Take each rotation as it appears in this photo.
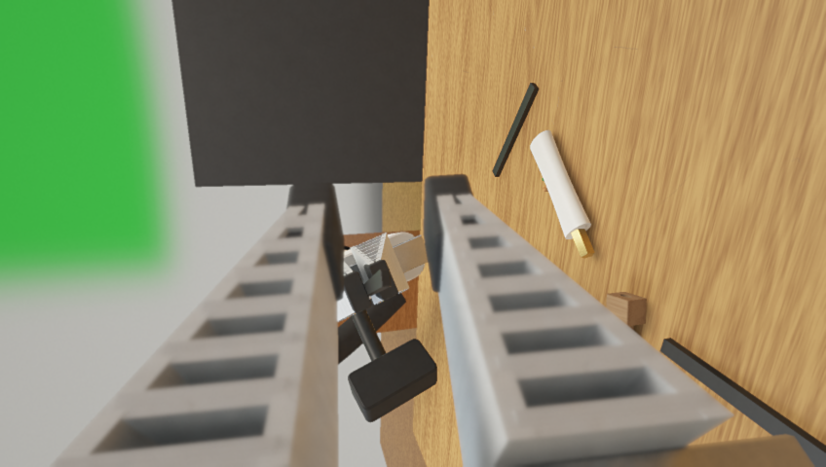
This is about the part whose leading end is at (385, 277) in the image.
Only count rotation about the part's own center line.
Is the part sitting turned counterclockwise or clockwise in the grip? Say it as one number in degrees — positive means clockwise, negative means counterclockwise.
+19

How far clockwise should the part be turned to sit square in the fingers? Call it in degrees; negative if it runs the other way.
-19

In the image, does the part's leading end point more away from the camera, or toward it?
Toward
